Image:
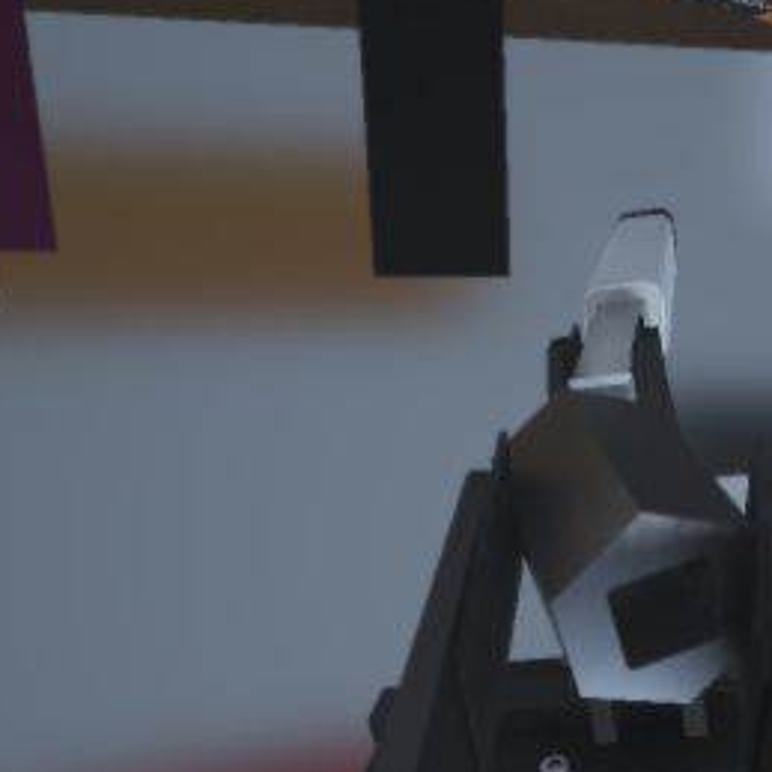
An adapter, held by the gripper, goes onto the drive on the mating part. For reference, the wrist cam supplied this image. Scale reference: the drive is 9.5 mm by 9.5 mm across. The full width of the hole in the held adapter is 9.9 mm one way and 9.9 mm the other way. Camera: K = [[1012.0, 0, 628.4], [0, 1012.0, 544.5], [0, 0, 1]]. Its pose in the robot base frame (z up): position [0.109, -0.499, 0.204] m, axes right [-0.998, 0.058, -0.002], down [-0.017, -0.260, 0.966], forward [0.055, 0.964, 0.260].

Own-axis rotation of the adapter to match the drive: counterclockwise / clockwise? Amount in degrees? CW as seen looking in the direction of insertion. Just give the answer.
Clockwise, 5°
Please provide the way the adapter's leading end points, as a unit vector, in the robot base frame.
[0.34, 0.90, -0.26]
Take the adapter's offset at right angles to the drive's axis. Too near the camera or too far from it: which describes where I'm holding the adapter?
Too near the camera.
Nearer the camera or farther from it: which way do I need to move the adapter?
Farther from it.
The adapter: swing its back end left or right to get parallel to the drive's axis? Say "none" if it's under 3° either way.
Left
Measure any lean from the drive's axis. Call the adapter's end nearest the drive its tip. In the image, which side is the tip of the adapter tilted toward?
Left
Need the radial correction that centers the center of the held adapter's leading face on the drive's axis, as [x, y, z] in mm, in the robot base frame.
[0.0, 0.4, 2.2]
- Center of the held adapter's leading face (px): [584, 473]
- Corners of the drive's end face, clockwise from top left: [572, 387], [627, 380], [635, 433], [581, 439]
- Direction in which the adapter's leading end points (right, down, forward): [-0.29, -0.49, 0.82]
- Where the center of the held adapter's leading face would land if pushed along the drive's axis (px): [604, 395]
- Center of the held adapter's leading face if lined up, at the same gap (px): [584, 491]
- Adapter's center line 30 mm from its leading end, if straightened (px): [551, 597]
